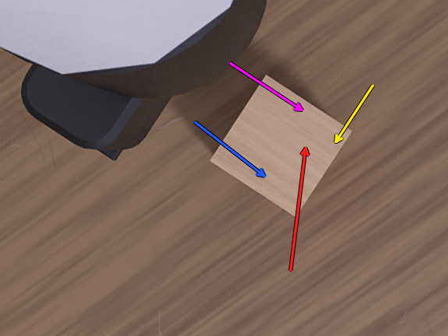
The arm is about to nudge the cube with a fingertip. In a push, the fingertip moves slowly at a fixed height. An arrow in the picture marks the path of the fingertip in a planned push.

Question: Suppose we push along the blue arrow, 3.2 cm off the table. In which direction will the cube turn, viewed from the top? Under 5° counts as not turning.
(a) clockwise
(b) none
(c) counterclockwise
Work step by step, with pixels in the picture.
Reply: The push goes from (195, 122) to (264, 175).
In the picture, it goes mostly right.
The center of mass is at (280, 146).
The push's line passes below the center of mass.
Pushing right, below the center of mass, turns it counterclockwise.
Answer: c
